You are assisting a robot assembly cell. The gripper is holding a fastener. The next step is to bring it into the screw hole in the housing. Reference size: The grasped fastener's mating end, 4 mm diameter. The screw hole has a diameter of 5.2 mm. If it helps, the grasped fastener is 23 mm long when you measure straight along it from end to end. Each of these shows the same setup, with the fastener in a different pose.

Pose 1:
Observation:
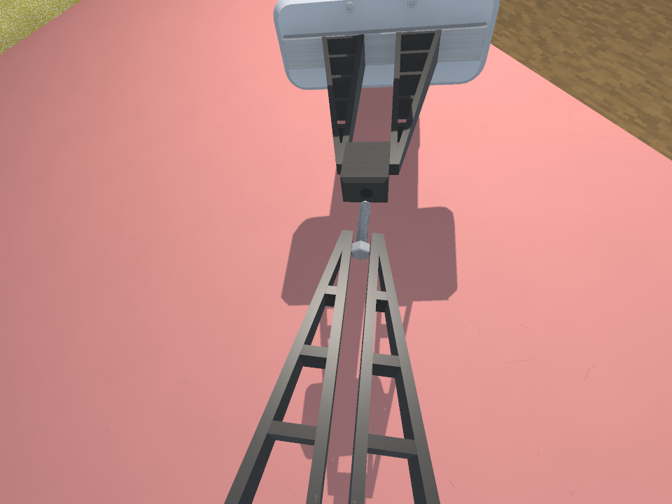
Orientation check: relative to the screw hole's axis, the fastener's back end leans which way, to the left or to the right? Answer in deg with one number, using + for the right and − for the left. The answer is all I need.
0
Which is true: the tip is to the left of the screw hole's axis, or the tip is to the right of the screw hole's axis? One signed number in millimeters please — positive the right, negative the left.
0.1
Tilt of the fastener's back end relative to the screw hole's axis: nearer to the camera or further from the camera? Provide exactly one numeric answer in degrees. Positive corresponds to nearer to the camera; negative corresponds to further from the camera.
0
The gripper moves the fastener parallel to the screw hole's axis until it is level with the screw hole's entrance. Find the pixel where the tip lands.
[366, 193]
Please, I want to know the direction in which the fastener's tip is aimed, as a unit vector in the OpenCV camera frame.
[0.12, -0.81, 0.57]
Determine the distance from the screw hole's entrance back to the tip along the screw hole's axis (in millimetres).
5.7 mm

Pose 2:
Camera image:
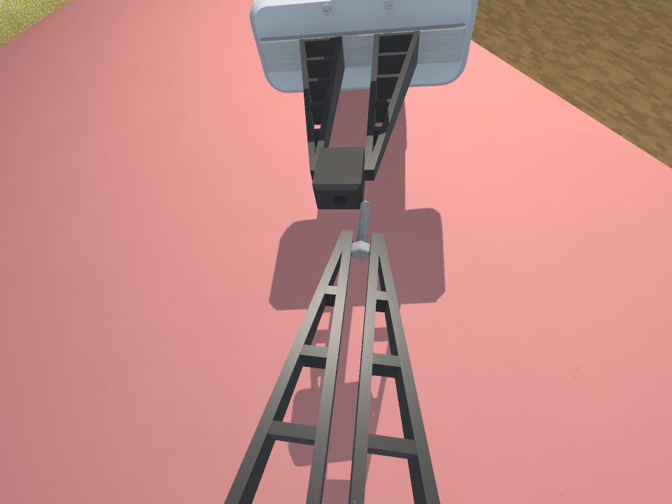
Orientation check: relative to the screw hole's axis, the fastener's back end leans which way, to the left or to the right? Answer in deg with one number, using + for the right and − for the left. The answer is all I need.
-1
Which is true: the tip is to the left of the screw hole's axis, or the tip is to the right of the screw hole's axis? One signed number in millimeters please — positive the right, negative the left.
9.8
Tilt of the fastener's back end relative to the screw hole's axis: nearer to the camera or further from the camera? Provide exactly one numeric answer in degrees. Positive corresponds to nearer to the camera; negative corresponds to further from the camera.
0
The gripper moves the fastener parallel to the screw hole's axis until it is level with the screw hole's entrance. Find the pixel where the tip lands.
[365, 204]
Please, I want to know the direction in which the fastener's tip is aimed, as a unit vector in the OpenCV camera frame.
[0.12, -0.81, 0.57]
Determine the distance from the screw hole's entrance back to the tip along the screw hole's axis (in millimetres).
0.2 mm
